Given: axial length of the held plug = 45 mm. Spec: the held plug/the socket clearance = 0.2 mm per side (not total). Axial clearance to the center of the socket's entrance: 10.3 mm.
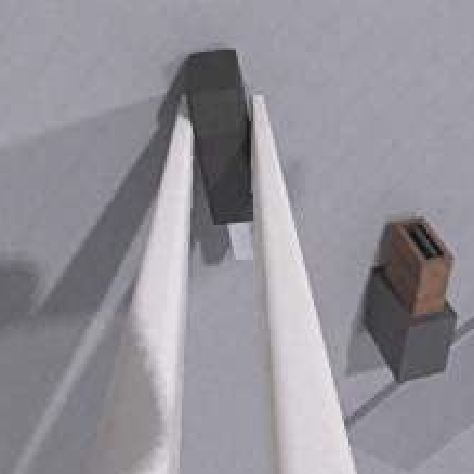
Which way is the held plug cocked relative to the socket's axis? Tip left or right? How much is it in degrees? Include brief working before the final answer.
Tip at (244, 240)
30 mm back along its center line: (223, 133)
If it were straight, that would be at (246, 127)
The difference has a component of 21.0 px left
At about 4.98 px/mm, that's 21.0 / 4.98 = 4.2 mm
Its tail end leans asin(4.2 / 30) = 8° that way, so its tip points right
Final answer: 8 deg right
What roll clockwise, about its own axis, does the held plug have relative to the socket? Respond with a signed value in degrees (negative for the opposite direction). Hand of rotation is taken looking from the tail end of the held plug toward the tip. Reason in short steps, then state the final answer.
Across its tip, its midline runs from (234, 241) to (254, 238)
Matched to the socket, that would run from (234, 243) to (253, 236)
So it's rolled about 16° clockwise
Final answer: 16
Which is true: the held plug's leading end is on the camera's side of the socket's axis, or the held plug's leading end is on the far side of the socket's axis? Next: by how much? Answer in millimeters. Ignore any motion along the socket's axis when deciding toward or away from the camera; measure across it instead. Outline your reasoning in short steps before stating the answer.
Tip at (244, 240), socket at (422, 240)
Gap along the axis ≈ 10.3 mm
Pushed straight in, it lands at (243, 273)
Its miss has a component of 57.3 px towards the camera
Scale that way ≈ 2.96 px/mm
Offset = 57.3 / 2.96 = 19.4 mm
Final answer: 19.4 mm to the camera's side
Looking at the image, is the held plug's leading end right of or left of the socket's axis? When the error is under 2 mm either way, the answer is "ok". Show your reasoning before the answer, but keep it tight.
Tip at (244, 240), socket at (422, 240)
Gap along the axis ≈ 10.3 mm
Pushed straight in, it lands at (243, 273)
Its miss has a component of 174.7 px left
Scale that way ≈ 4.34 px/mm
Offset = 174.7 / 4.34 = 40.3 mm
Final answer: left
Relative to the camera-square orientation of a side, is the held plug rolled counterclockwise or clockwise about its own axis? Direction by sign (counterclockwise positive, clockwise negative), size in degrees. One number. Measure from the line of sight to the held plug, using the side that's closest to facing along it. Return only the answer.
-6
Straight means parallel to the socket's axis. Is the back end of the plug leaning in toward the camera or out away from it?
toward
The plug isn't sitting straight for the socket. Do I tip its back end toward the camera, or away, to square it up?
Away
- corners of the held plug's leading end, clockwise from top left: (233, 222), (253, 219), (255, 258), (234, 261)
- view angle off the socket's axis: 49 deg
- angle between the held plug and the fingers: 88 deg
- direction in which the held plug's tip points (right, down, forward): [0.15, 0.80, 0.58]
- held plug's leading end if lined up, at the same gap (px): (429, 206)
